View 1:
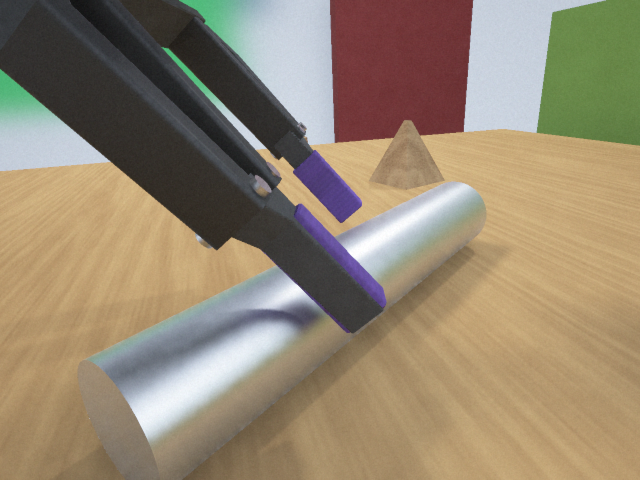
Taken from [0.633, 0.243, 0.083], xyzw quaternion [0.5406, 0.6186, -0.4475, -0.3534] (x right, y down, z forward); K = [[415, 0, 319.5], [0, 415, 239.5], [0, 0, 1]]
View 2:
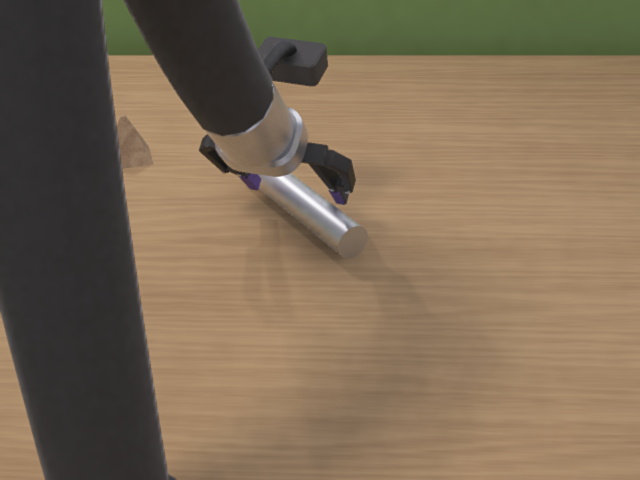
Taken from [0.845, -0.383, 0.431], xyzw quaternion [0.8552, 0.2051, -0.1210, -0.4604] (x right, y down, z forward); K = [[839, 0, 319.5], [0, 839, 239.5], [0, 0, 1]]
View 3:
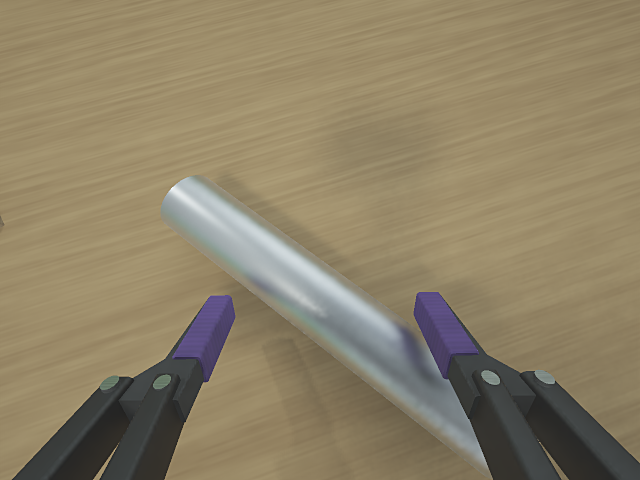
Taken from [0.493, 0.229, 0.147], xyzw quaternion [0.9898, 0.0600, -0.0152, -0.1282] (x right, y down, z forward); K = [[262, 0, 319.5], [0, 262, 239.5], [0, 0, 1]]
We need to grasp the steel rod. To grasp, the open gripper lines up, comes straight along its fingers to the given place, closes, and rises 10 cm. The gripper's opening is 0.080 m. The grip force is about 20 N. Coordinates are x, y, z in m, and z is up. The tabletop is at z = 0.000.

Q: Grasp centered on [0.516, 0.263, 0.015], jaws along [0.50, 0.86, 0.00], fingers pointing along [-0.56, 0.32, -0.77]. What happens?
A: A finger hits the steel rod on the way in.
